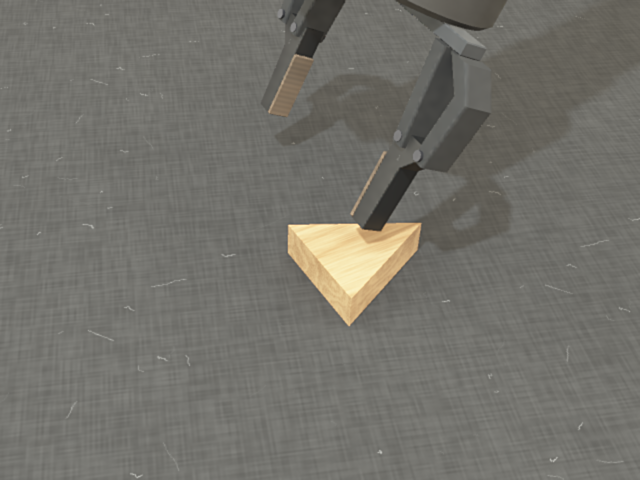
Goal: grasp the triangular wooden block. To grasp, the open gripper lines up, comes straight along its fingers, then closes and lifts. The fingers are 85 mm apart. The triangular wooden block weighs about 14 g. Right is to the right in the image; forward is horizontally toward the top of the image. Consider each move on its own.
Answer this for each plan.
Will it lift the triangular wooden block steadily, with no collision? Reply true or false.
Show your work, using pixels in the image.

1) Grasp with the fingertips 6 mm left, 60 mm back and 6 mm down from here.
Open fingertips: (259, 200) and (347, 325)
Their height above the table: 20 mm
Way in: clear.
Between the pads: nothing. They close 3 mm to the side of it.
Answer: false

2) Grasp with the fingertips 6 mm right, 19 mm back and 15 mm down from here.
Open fingertips: (288, 163) and (372, 271)
Their height above the table: 11 mm
Way in: a finger hits the triangular wooden block at (388, 258).
Answer: false
